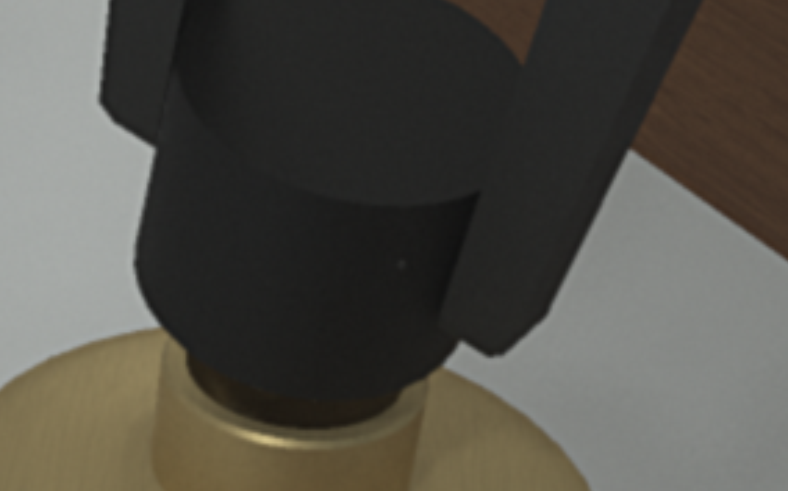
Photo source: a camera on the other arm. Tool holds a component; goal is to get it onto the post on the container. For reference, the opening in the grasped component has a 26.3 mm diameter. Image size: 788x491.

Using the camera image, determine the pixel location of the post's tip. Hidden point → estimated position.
(295, 365)
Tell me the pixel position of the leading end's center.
(301, 281)
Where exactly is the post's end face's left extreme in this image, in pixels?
(167, 348)
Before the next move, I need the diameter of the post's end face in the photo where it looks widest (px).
258 px
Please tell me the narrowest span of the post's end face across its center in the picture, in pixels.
142 px
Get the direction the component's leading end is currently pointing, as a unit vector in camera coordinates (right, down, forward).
[-0.12, 0.59, 0.80]
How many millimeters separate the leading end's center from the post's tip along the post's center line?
8.9 mm
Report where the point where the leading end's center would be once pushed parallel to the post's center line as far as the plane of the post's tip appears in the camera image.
(288, 365)
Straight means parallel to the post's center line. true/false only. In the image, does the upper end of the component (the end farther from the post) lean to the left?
false
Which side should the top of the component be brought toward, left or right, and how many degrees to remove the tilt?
Left, 5.6°
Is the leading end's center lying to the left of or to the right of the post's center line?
Left
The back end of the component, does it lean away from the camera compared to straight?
No
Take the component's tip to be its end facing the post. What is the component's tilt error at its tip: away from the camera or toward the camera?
The tip is off by 9.5° away from the camera.
